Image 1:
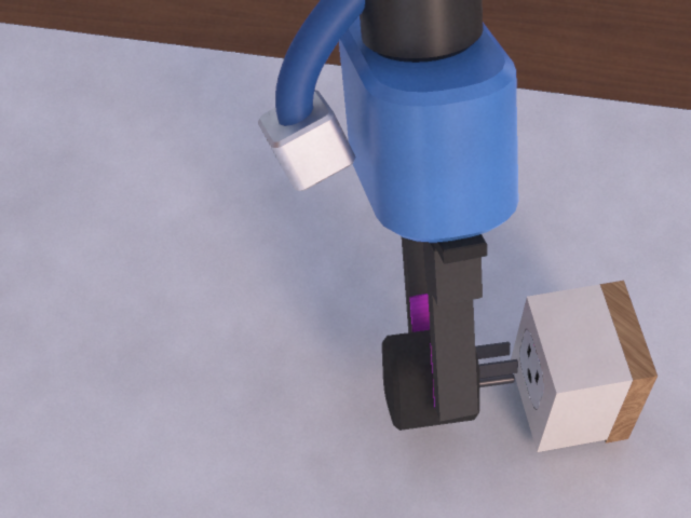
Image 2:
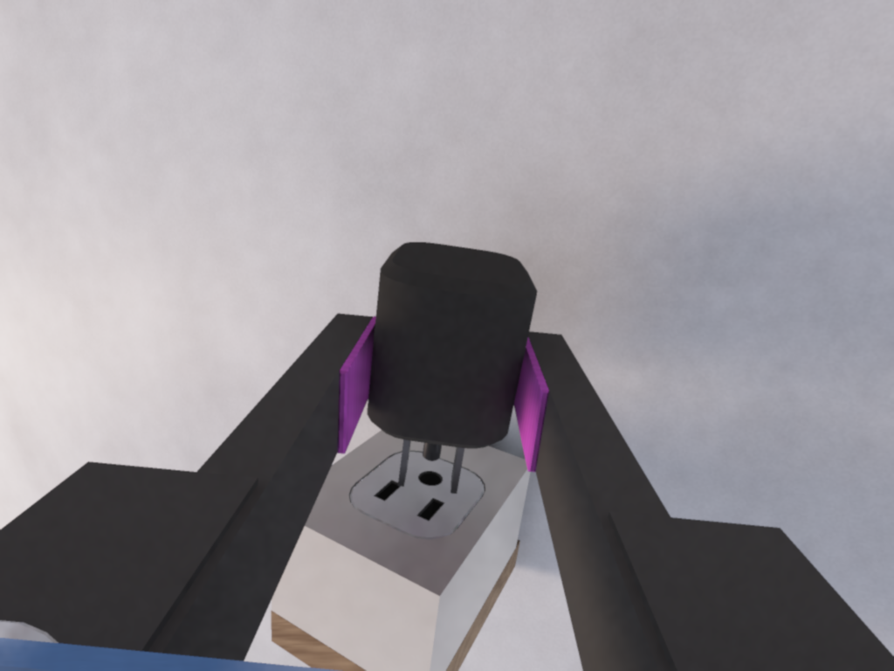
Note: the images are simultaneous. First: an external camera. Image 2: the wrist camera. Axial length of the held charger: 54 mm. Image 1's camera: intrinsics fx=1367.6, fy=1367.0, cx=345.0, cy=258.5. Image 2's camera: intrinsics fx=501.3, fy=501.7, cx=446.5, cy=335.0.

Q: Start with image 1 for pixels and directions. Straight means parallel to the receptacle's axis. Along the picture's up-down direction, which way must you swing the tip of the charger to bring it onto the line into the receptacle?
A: Upward
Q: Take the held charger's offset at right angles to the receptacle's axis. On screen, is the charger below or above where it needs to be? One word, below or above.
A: above
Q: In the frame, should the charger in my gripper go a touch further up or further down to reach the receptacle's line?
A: down
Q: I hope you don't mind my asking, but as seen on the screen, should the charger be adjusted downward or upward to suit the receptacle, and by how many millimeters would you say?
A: Downward, 3 mm
